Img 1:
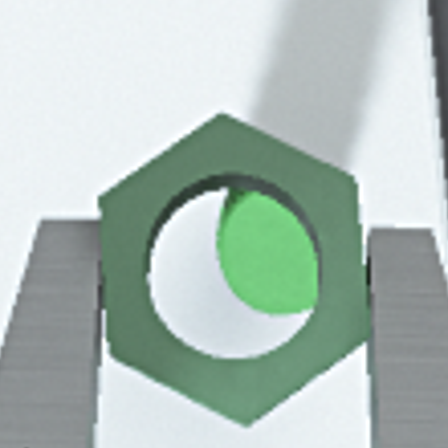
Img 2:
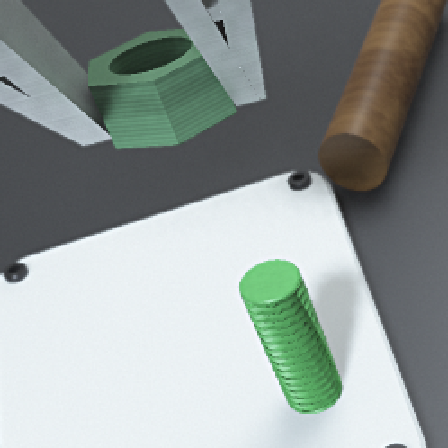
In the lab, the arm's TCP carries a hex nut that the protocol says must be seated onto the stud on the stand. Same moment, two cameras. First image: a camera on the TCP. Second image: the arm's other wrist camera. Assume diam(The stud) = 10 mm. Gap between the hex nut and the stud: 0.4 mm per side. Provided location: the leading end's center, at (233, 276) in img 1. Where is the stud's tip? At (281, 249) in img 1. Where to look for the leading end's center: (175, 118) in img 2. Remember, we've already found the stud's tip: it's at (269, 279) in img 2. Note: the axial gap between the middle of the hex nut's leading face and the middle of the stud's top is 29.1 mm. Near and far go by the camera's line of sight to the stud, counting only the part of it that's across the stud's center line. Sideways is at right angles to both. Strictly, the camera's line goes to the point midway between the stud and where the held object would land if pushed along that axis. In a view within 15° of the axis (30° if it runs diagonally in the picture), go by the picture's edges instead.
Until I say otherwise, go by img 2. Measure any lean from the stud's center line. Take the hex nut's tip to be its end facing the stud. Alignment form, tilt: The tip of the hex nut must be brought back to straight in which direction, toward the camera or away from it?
The tip must be brought back 10° away from the camera.

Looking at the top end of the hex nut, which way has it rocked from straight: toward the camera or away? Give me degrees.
Away from the camera, 10°

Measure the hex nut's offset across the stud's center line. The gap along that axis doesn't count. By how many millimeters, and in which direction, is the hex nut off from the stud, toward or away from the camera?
1.4 mm away from the camera

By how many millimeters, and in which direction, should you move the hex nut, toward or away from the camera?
1.4 mm toward the camera

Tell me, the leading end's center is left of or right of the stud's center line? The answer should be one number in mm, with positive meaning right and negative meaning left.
-3.3

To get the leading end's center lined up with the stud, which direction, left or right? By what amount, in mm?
right, 3.3 mm
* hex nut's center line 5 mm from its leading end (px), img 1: (233, 269)
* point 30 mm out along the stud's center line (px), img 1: (289, 292)
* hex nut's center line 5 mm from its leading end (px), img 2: (160, 81)
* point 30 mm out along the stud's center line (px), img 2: (199, 109)
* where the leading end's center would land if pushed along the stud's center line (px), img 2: (246, 282)
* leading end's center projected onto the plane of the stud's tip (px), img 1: (234, 236)
